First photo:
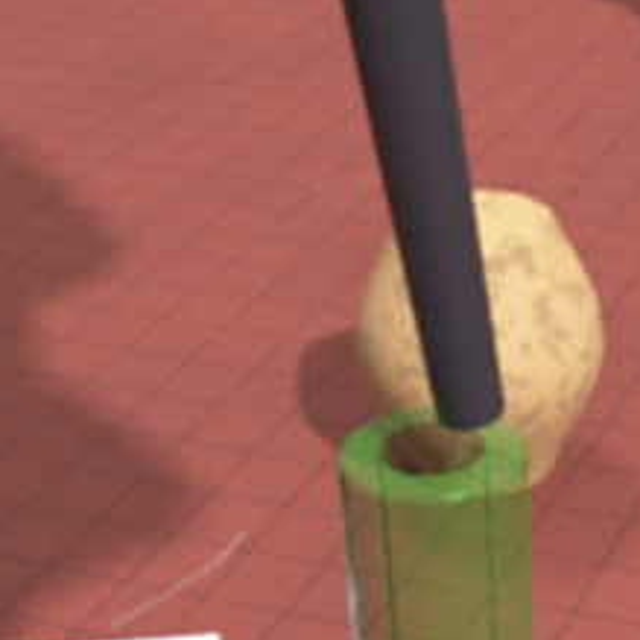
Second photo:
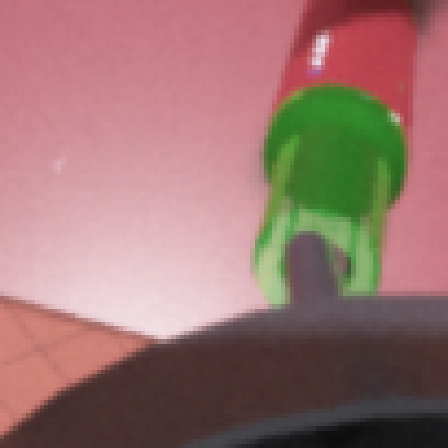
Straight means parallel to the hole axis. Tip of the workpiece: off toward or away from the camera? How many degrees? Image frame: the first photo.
Away, 6°
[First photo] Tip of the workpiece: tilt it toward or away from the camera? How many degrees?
Toward, 6°
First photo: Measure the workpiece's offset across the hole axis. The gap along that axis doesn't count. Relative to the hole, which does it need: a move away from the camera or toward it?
away
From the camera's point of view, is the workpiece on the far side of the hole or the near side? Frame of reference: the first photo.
The near side
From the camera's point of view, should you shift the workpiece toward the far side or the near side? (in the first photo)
The far side
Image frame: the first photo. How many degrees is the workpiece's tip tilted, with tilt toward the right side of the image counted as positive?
6°
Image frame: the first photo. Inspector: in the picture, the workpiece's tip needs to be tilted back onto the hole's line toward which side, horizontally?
Left
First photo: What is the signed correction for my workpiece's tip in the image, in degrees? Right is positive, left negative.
-6°
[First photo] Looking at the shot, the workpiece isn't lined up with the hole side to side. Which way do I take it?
Left
